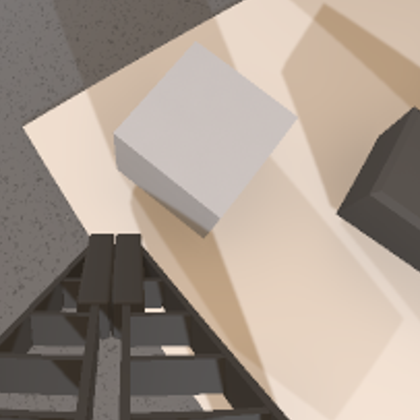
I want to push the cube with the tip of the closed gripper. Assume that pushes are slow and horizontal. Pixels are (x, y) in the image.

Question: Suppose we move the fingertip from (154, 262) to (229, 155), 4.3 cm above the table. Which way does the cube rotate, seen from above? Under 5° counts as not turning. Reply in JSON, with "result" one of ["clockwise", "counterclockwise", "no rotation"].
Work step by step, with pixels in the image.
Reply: In the image, it goes mostly up.
The center of mass is at (200, 145). Projected to the push's height, it's at (205, 132).
The push's line passes right of the center of mass.
Pushing up, right of the center of mass, turns it counterclockwise.
Answer: {"result": "counterclockwise"}
